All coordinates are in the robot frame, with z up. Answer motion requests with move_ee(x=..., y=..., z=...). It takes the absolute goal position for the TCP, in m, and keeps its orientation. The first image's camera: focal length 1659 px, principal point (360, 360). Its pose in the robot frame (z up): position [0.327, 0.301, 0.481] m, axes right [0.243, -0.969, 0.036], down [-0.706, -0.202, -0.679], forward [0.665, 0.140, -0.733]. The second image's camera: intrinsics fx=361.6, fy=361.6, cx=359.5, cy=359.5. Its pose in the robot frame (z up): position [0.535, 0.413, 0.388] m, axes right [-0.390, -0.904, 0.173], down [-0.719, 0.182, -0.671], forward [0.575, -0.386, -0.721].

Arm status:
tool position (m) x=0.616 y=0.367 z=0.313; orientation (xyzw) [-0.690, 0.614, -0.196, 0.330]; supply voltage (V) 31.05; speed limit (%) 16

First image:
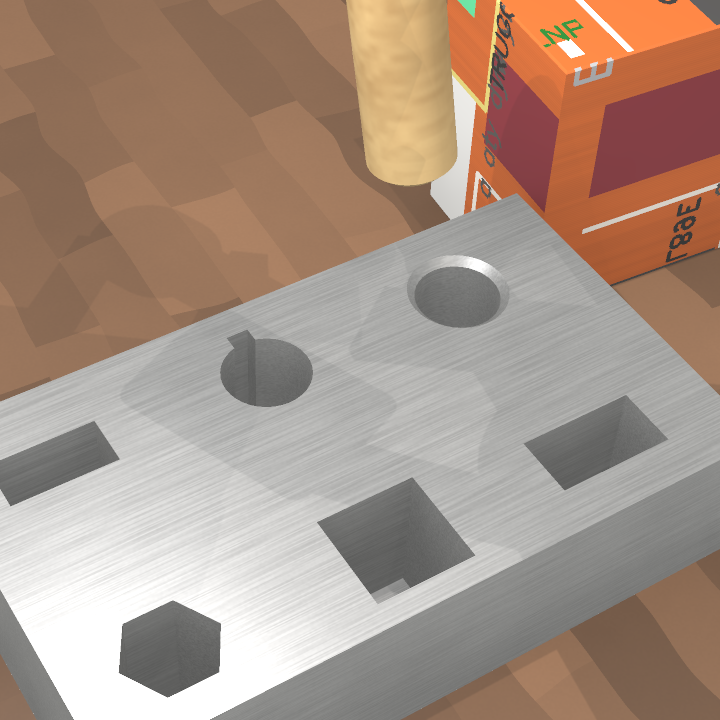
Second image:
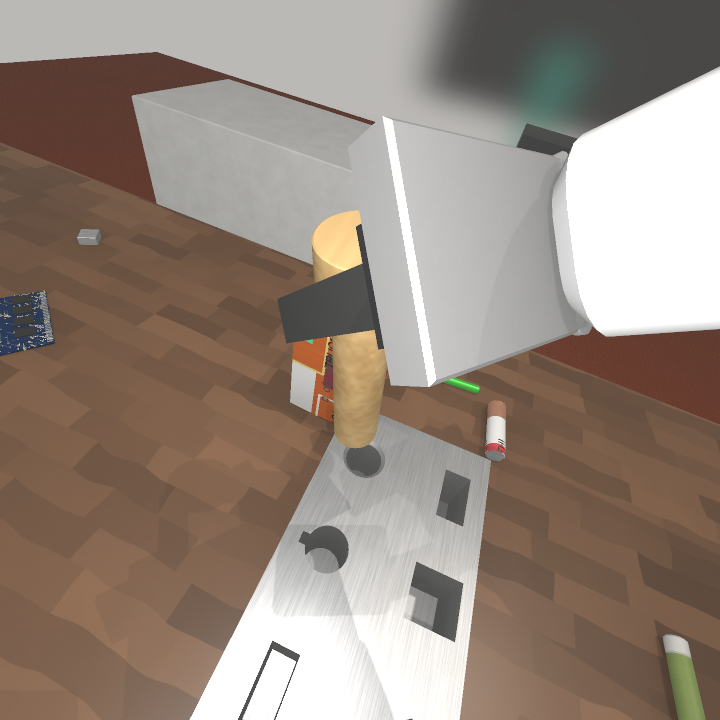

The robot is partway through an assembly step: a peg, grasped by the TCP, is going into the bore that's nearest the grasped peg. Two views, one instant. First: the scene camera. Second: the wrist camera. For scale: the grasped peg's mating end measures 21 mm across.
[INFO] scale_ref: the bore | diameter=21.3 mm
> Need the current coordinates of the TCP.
x=0.616 y=0.367 z=0.313
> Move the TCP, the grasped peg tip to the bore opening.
move_ee(x=0.617, y=0.353, z=0.274)
